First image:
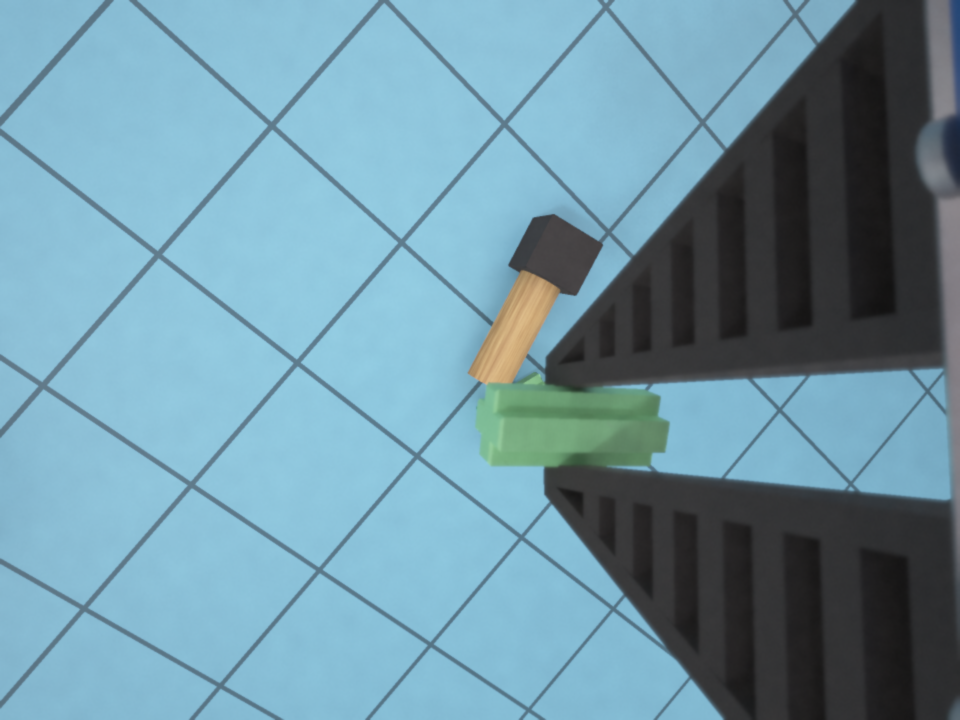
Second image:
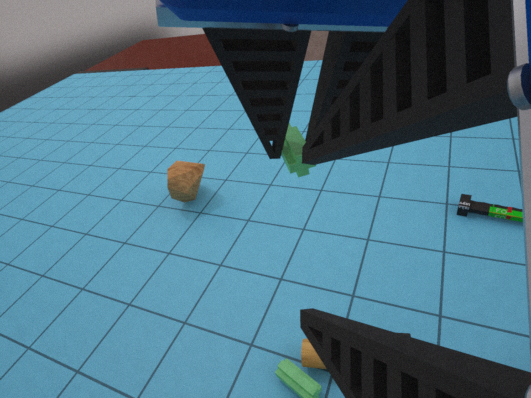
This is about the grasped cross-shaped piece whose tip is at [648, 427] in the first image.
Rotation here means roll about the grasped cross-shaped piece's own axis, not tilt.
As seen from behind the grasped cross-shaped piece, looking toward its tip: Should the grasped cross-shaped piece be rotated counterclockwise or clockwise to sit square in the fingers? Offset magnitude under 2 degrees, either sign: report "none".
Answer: Counterclockwise
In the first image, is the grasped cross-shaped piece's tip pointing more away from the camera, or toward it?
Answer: Away
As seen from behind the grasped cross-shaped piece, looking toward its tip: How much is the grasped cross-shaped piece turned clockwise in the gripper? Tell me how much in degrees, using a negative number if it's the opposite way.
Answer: 15.0
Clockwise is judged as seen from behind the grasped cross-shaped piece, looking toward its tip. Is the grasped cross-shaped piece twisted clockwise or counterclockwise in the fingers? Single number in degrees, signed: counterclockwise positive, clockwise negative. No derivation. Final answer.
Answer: -15.0
